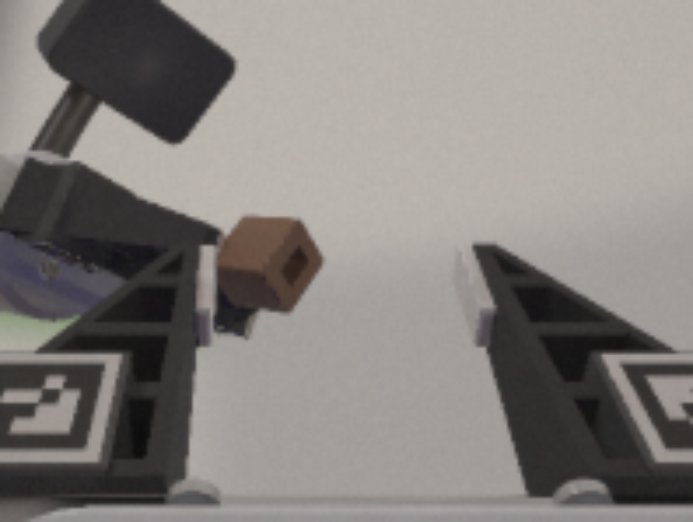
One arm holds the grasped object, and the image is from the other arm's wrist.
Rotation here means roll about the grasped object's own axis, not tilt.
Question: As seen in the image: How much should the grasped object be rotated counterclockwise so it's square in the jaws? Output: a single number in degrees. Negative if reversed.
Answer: 22.1

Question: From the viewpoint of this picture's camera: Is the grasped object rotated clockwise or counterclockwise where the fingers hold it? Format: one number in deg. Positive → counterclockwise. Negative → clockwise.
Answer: -22.1

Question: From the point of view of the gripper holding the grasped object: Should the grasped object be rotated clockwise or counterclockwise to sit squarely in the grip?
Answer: clockwise

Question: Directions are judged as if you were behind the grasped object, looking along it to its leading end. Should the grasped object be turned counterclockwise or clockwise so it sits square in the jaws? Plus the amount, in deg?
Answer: 22.1° clockwise
